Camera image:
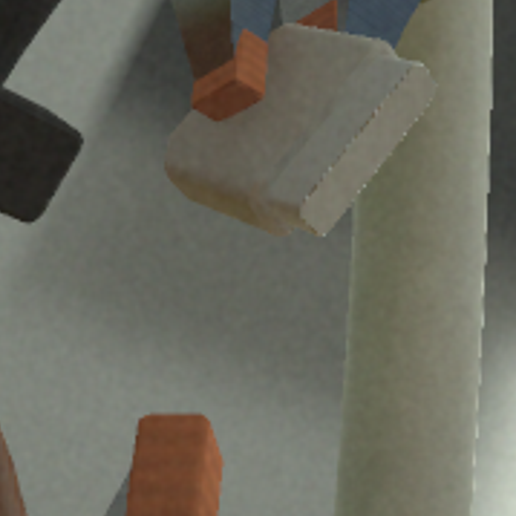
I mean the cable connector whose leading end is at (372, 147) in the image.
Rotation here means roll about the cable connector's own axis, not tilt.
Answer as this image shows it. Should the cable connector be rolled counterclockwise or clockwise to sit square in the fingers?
Counterclockwise
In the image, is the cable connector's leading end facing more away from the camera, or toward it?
Toward
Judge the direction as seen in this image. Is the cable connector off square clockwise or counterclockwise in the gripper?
Clockwise
